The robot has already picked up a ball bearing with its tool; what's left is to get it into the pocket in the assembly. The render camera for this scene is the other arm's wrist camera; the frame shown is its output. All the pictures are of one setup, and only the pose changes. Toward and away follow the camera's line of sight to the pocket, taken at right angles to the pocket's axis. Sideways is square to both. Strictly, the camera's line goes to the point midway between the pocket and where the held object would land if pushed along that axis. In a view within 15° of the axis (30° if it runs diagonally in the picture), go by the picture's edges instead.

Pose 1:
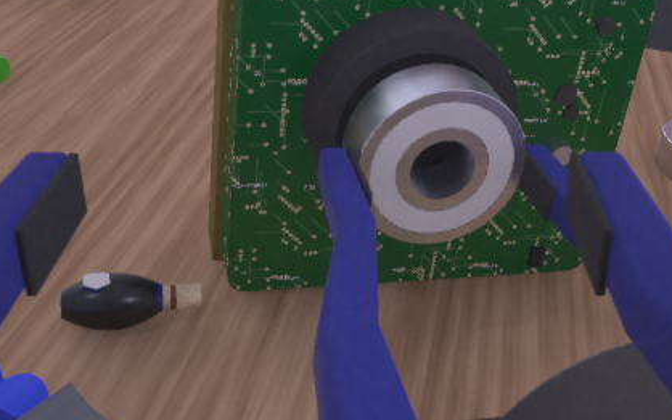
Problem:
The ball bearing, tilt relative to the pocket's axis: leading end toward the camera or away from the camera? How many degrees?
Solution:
0 deg
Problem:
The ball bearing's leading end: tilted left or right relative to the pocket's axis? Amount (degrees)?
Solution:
0 deg
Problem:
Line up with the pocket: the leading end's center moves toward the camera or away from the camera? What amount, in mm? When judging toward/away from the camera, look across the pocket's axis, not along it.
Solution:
0 mm
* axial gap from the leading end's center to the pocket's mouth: 6 mm

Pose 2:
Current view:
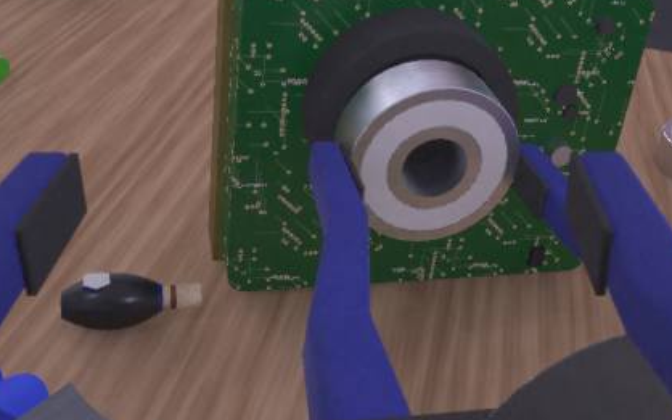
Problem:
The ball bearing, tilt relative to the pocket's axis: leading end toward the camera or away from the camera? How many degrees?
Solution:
1 deg toward
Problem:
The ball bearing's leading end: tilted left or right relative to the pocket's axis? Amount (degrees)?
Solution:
1 deg right
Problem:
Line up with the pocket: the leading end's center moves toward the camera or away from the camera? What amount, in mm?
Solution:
3 mm away
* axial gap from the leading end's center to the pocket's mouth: 7 mm

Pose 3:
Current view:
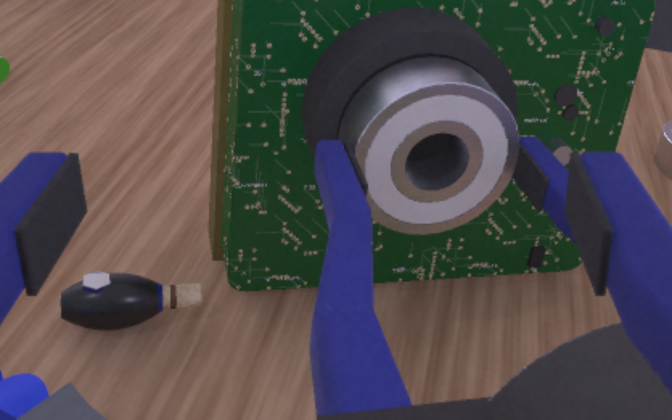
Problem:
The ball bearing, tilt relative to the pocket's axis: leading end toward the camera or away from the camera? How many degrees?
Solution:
0 deg
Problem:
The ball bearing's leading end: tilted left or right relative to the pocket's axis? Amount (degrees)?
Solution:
0 deg
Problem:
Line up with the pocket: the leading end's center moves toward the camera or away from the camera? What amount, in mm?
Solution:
0 mm
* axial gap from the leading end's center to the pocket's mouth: 2 mm

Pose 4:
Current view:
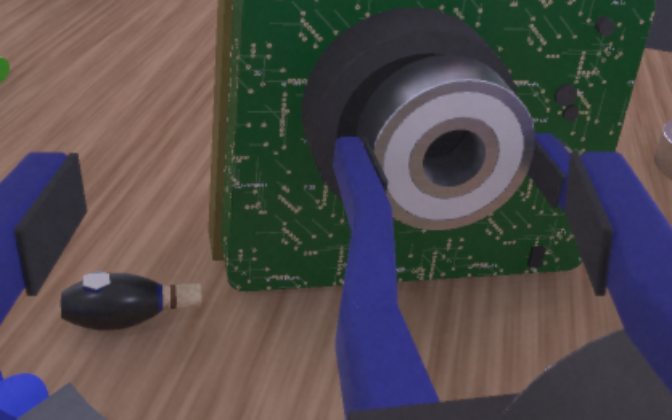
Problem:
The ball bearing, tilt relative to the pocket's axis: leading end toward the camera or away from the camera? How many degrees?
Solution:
0 deg
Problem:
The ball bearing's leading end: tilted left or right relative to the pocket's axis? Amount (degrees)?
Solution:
0 deg
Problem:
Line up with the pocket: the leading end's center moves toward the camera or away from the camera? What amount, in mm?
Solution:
3 mm toward
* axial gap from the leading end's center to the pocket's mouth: 0 mm

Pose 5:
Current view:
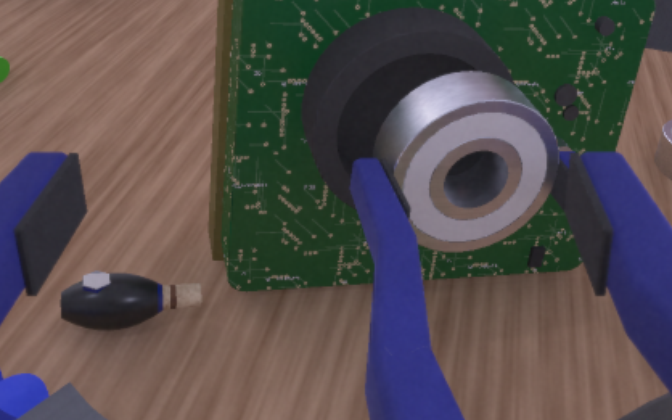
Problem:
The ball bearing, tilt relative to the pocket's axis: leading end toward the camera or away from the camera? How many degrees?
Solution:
2 deg toward
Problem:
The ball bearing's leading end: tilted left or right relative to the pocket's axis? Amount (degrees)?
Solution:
0 deg
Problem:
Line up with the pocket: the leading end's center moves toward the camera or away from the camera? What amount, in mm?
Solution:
3 mm toward
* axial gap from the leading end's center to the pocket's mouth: 11 mm

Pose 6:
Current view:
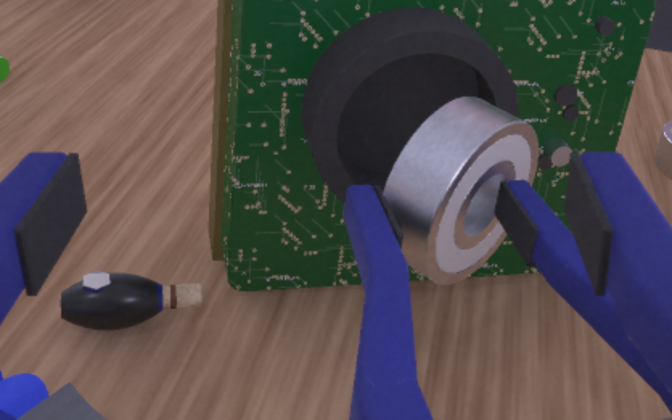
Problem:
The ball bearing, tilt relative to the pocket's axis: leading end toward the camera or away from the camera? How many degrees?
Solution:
22 deg toward
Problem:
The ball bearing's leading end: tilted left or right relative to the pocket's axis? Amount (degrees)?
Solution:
26 deg left
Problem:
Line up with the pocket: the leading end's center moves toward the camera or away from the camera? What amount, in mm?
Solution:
3 mm toward
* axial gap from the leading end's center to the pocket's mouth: 19 mm

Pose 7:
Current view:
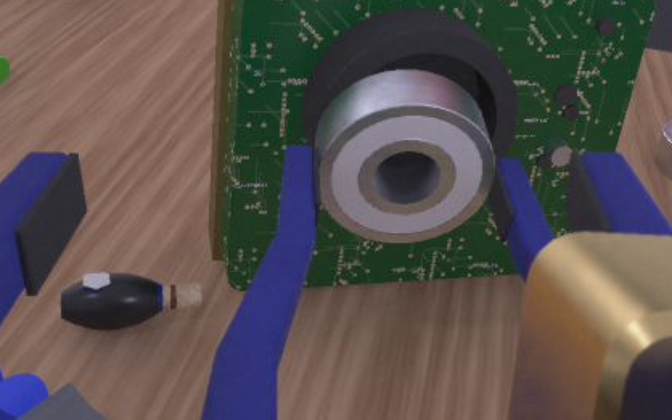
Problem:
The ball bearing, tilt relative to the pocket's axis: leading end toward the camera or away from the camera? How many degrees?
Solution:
2 deg toward
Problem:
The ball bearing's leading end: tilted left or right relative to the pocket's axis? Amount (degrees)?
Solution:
12 deg right
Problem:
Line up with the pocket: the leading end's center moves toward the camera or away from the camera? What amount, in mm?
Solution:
3 mm away
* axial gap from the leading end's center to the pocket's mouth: 5 mm

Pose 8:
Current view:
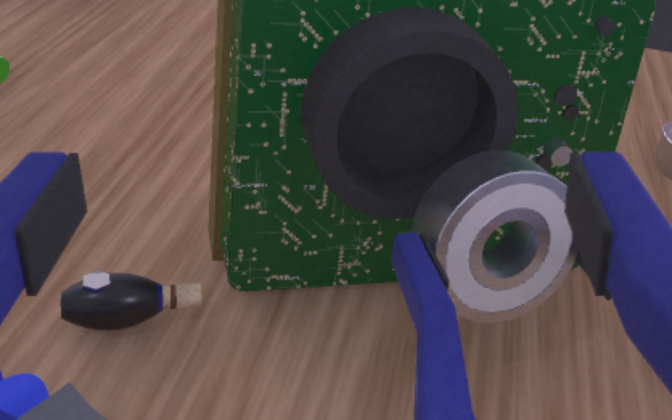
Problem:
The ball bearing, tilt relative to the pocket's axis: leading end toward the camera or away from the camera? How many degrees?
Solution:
3 deg away
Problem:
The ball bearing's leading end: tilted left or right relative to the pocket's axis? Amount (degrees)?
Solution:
9 deg left
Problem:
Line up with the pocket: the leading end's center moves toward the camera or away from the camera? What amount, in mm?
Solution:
32 mm toward
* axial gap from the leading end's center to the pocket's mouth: 10 mm
